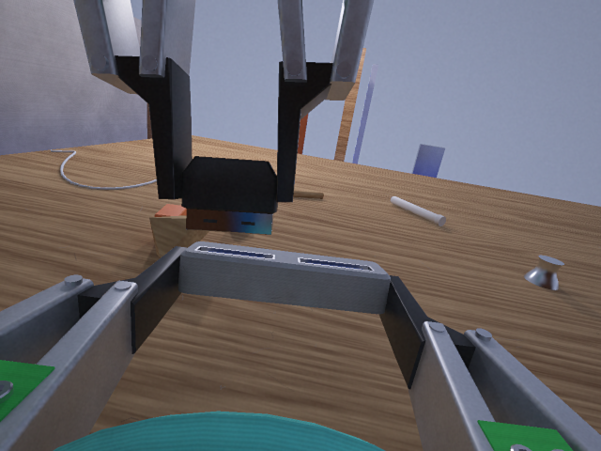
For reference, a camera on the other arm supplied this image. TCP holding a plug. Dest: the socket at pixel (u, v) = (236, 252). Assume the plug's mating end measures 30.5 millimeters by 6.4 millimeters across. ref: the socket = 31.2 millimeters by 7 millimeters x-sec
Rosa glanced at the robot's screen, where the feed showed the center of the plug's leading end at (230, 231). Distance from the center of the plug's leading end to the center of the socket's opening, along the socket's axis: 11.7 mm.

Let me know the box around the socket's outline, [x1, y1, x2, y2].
[196, 246, 273, 259]
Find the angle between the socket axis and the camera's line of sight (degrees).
76
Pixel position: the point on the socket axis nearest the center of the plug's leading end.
(239, 225)
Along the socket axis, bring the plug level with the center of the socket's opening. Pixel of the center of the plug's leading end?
(227, 261)
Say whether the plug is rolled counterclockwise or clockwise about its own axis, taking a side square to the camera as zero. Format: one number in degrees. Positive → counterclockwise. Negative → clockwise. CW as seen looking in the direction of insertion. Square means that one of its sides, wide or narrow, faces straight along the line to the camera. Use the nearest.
-11
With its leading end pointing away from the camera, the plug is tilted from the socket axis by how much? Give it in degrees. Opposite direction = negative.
-2
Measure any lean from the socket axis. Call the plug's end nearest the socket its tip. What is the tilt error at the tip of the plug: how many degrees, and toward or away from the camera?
2° toward the camera
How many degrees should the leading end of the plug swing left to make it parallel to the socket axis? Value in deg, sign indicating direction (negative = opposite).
3
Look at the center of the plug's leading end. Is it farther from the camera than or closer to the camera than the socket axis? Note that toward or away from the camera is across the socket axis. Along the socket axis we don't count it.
closer
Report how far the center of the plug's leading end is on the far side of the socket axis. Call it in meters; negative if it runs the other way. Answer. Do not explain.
-0.0150
